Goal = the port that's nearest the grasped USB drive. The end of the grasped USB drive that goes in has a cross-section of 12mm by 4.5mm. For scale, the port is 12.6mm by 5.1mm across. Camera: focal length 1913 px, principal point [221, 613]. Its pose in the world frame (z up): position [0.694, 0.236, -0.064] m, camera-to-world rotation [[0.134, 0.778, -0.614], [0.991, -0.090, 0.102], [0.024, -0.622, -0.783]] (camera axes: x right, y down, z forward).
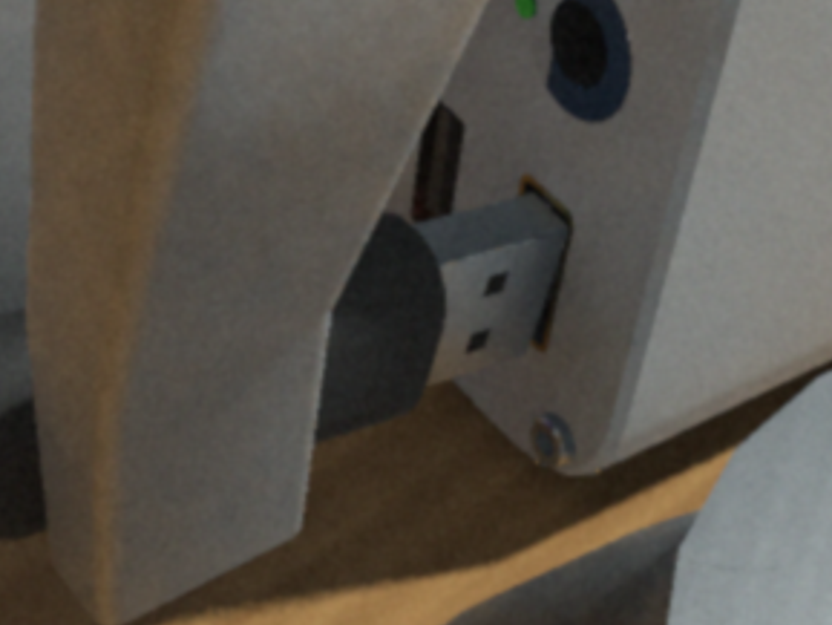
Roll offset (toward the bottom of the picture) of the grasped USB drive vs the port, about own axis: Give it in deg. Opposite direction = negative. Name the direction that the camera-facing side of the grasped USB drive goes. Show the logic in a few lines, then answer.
Across its leading end, its midline runs from [512, 256] to [549, 294]
Matched to the port, that would run from [512, 257] to [549, 293]
So it's rolled about 1° toward the bottom of the picture
Final answer: +1
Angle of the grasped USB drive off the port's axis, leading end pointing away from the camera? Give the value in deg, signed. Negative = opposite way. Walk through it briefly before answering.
Leading end at [530, 275]
30 mm back along its center line: [175, 379]
If it were straight, that would be at [177, 426]
The difference has a component of 13.3 px nearer to the camera
At about 5.47 px/mm, that's 13.3 / 5.47 = 2.4 mm
Its tail end leans asin(2.4 / 30) = 5° that way, so its leading end points further from the camera
Final answer: +5
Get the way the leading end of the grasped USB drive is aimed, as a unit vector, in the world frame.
[-0.39, 0.91, -0.12]
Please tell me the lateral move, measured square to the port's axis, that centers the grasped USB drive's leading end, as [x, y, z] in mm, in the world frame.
[-0.7, -0.3, 0.0]
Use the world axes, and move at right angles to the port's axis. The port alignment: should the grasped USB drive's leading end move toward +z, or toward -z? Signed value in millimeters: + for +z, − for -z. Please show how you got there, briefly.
Move toward the bottom of the picture ≈ -0.5 mm, along [0.70, 0.31, -0.64]
Move further from the camera ≈ 0.5 mm, along [-0.58, -0.26, -0.77]
z: -0.5 × -0.64 + 0.5 × -0.77 = -0.1 mm
Final answer: -0.1
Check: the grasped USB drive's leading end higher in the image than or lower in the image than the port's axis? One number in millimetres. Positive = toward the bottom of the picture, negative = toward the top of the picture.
+0.5
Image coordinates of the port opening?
[534, 265]
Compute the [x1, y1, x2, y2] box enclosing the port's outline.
[501, 177, 570, 349]
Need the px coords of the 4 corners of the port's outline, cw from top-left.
[526, 177], [570, 217], [542, 349], [501, 309]
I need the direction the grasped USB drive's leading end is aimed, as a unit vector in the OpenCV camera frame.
[0.85, -0.31, 0.43]
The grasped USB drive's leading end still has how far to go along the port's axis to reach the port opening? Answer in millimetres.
0.9 mm
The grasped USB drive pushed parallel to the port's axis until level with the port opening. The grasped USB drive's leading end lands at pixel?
[540, 271]
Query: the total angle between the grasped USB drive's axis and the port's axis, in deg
7
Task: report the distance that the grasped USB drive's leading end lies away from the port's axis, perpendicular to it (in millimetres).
0.7
